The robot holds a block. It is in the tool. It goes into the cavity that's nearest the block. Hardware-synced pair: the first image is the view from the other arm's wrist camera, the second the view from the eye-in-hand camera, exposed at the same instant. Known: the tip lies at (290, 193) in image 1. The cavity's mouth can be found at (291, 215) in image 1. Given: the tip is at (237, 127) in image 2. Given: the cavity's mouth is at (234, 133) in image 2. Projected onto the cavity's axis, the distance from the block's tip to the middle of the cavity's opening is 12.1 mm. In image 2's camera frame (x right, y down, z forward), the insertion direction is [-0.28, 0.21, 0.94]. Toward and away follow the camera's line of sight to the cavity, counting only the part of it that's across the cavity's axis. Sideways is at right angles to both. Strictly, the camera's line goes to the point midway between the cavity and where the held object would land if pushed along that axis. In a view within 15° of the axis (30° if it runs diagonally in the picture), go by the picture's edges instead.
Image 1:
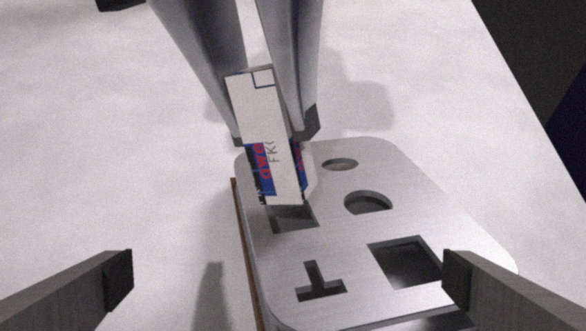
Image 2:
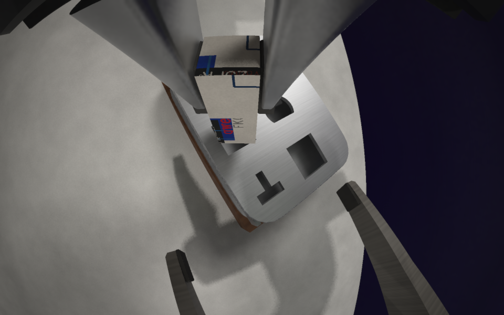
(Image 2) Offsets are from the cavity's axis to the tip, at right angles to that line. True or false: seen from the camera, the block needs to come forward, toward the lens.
False

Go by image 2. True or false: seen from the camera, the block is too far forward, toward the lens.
True

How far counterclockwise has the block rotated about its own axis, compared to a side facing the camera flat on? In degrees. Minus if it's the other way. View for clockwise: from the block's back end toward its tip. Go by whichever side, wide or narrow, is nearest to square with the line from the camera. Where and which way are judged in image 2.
-9

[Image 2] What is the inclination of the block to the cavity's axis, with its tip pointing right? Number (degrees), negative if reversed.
16

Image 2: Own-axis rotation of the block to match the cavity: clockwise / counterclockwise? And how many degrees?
35 degrees counterclockwise

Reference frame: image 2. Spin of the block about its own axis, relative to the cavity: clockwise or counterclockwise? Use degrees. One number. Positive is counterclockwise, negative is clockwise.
-35
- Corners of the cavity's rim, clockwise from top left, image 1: (264, 205), (306, 199), (320, 226), (273, 234)
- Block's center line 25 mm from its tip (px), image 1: (275, 136)
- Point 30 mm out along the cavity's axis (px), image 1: (291, 154)
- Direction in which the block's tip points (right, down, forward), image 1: [0.22, 0.91, 0.35]
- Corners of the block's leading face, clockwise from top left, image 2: (221, 111), (255, 112), (255, 143), (219, 143)
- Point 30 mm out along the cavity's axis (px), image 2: (247, 111)
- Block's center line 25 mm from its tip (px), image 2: (234, 100)
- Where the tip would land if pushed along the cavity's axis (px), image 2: (233, 134)
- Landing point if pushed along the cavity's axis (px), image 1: (289, 216)
